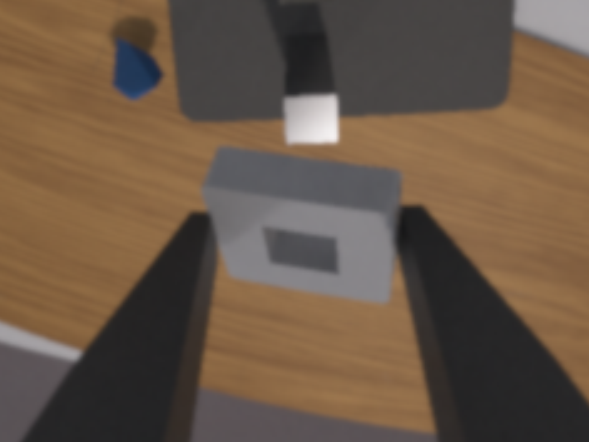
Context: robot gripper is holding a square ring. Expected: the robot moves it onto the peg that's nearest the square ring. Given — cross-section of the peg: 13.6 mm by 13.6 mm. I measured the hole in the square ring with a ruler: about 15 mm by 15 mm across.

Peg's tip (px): (311, 119)
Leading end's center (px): (312, 210)
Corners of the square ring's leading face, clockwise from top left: (215, 143), (403, 168), (395, 264), (242, 240)
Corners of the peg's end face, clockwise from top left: (284, 97), (336, 95), (337, 141), (286, 143)
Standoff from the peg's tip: 0.0409 m
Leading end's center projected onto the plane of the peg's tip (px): (308, 124)
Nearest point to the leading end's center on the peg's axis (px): (315, 203)
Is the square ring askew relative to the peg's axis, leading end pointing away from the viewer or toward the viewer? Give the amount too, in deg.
23° toward
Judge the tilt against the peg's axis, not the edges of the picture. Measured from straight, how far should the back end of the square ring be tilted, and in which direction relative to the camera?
23°, toward the camera
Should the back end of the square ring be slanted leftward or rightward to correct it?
It should be slanted rightward.
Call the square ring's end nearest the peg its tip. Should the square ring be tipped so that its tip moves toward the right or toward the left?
Its tip should move toward the left.
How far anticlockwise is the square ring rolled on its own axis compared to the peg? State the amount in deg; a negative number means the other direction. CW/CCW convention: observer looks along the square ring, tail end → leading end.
0
